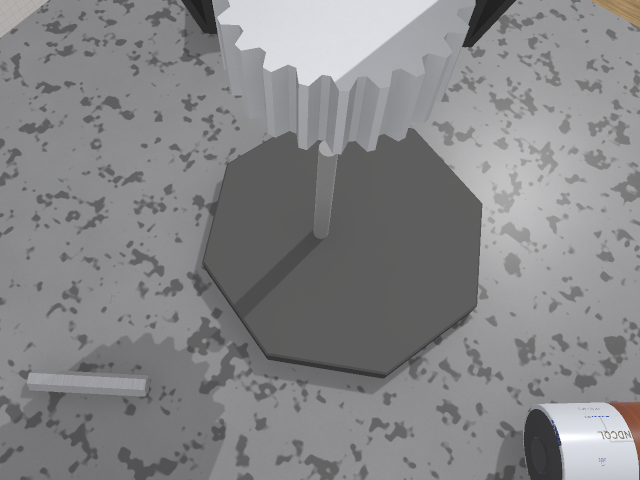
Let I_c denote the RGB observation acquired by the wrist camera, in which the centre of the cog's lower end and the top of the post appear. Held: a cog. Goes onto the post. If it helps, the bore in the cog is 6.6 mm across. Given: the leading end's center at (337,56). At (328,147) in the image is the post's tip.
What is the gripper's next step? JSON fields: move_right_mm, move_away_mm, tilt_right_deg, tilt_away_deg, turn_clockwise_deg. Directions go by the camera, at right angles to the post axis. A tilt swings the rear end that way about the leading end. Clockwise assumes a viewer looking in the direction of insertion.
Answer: {"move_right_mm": 0.0, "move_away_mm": -0.3, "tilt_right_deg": 0, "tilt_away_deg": 0, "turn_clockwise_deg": 0}
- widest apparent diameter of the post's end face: 20 px
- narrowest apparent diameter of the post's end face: 17 px
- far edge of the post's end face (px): (329,139)
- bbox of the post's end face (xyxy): [318, 139, 338, 156]
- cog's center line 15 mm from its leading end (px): (341,8)
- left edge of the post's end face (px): (318,147)
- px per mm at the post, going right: 3.4
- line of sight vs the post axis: 32°
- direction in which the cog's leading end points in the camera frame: [-0.04, 0.39, 0.92]
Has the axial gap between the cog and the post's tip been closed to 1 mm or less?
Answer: no
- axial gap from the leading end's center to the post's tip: 39.6 mm
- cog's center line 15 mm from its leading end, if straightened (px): (341,8)
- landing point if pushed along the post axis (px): (328,147)
